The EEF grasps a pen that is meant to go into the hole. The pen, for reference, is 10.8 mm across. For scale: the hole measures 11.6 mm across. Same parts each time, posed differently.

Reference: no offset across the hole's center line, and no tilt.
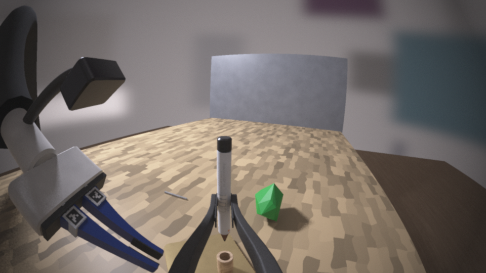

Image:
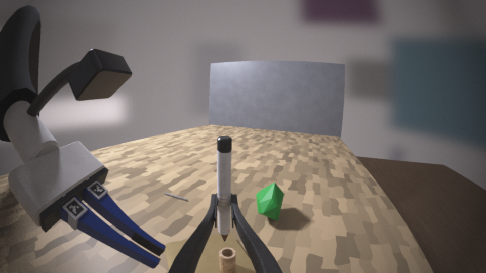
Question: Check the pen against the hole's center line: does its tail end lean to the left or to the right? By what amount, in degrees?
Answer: 0°

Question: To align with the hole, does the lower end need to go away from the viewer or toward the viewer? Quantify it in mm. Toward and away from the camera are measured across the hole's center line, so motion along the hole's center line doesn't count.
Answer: 0.9 mm away

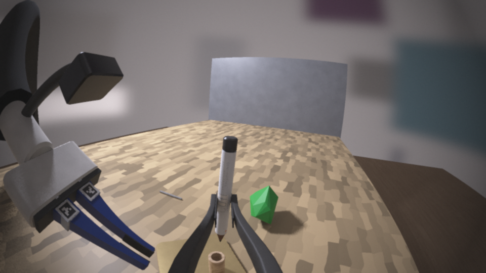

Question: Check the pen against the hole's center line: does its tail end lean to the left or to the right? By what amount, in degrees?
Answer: 3° right

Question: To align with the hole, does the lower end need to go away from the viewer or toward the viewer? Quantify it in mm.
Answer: 0.2 mm toward

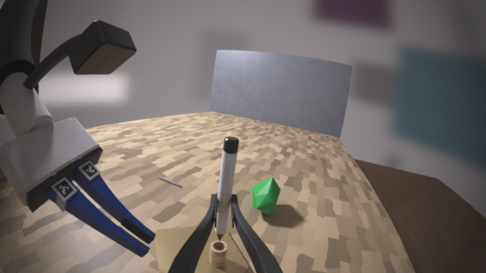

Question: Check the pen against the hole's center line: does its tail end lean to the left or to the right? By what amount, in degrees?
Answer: 0°

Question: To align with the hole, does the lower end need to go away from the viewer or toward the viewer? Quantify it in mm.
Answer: 0.1 mm toward

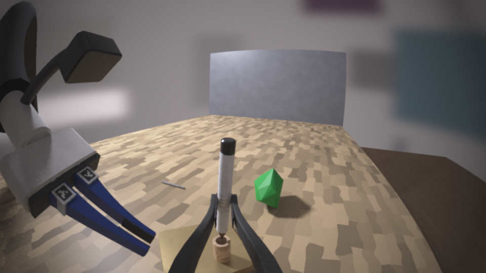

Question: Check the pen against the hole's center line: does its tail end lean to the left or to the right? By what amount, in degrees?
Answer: 4° right

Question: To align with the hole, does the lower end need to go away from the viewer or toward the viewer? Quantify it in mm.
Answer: 2.5 mm toward

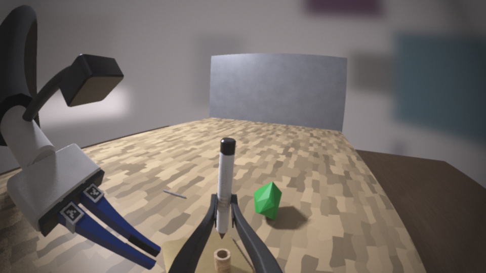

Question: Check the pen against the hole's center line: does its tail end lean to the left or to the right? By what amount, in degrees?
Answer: 3° right

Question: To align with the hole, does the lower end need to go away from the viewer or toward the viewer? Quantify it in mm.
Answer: 2.6 mm toward

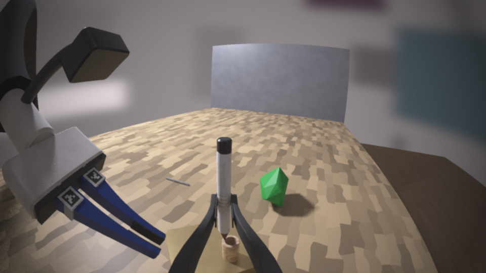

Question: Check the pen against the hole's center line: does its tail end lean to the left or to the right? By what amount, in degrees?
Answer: 0°

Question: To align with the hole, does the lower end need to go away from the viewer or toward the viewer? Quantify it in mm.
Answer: 0.4 mm away

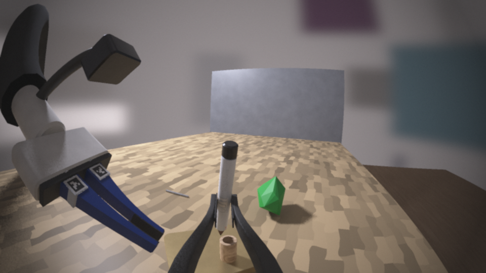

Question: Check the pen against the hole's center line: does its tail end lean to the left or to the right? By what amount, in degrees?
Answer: 4° right

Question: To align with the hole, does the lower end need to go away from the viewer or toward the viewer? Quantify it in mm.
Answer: 3.8 mm toward
